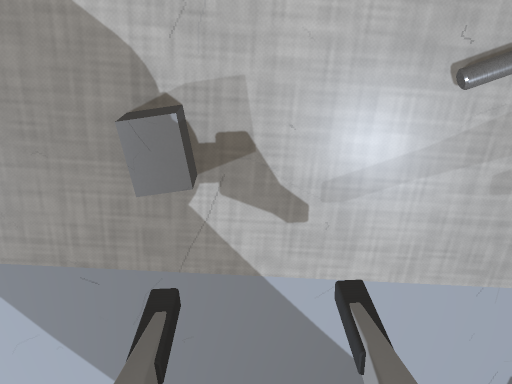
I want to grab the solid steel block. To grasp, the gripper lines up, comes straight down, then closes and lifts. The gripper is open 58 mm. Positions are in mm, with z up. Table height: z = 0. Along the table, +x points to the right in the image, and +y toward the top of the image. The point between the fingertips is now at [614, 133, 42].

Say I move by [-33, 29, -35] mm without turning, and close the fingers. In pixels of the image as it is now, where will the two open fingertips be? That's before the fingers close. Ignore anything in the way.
[108, 189] and [244, 183]

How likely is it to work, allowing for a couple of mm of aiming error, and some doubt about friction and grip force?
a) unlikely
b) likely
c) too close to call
c

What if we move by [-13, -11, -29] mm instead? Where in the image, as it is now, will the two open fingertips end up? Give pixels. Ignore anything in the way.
[163, 277] and [291, 271]

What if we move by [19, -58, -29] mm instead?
[236, 352] and [351, 347]
